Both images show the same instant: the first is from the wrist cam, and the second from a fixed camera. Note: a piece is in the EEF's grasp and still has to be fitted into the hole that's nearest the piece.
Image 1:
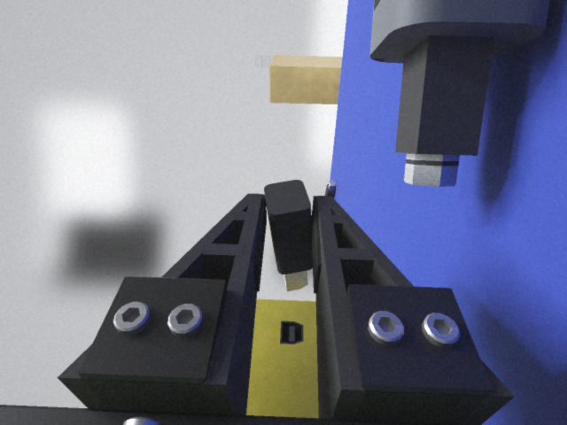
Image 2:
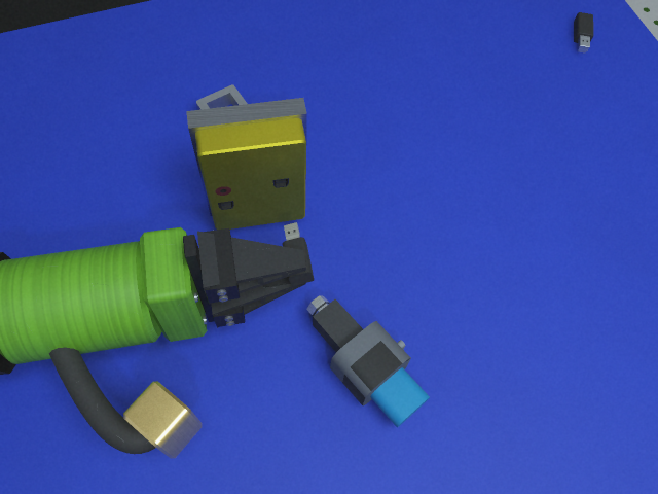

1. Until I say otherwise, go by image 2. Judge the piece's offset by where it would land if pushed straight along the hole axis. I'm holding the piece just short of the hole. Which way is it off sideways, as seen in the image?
Right.
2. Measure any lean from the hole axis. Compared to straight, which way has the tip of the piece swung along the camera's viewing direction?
Away from the camera
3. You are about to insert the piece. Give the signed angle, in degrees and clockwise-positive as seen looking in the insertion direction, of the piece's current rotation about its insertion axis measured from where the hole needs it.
-11.2°
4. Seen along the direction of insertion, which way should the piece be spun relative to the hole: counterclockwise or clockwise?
It should be spun clockwise.
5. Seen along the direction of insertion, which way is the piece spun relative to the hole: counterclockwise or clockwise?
It's spun counterclockwise.
